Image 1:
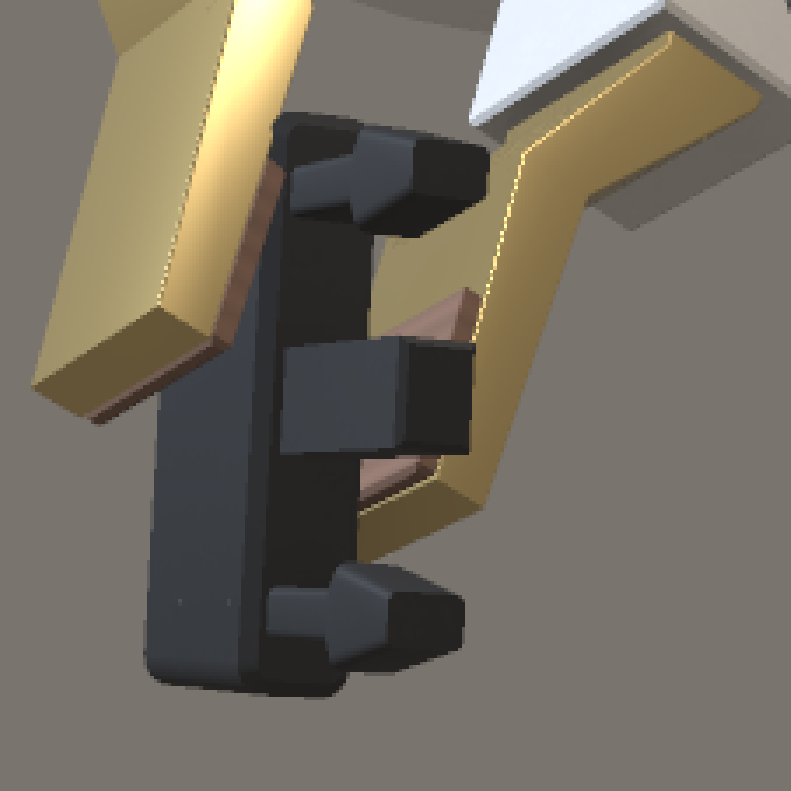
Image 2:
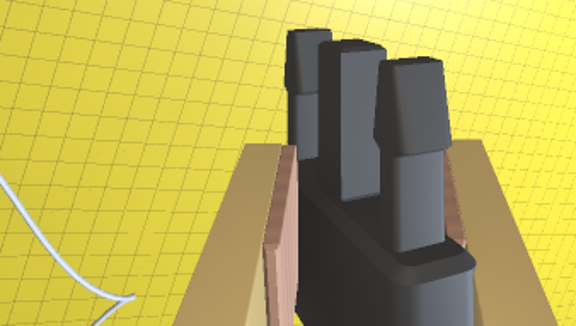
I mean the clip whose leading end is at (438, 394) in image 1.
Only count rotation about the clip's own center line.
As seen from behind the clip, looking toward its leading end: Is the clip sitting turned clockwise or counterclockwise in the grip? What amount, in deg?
Clockwise, 24°

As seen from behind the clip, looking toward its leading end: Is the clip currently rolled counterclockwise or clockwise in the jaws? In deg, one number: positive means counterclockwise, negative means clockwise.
-24
